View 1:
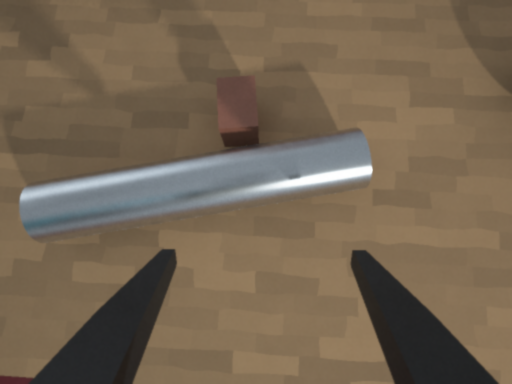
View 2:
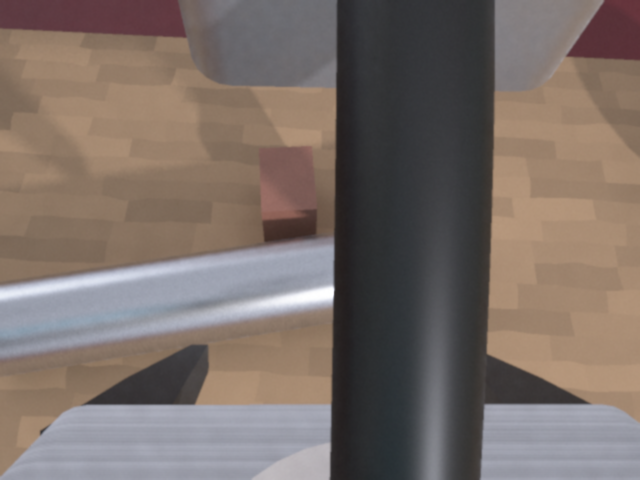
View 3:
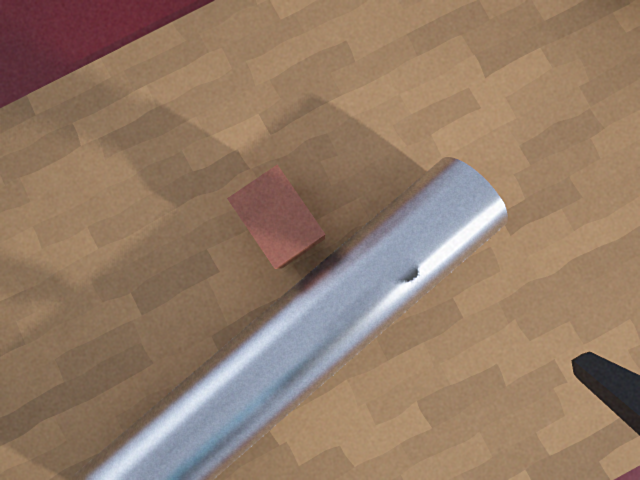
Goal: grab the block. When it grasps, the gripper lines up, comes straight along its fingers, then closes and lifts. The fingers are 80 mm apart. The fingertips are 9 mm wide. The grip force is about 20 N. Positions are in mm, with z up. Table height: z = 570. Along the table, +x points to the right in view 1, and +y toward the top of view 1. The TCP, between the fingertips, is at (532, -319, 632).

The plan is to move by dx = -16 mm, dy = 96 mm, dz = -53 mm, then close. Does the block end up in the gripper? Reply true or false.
true

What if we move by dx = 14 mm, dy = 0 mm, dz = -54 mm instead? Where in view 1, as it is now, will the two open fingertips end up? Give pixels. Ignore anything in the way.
(221, 257) and (351, 257)

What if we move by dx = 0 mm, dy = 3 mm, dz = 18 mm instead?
(164, 247) and (361, 248)

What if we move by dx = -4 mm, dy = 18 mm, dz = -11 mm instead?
(176, 220) and (335, 221)
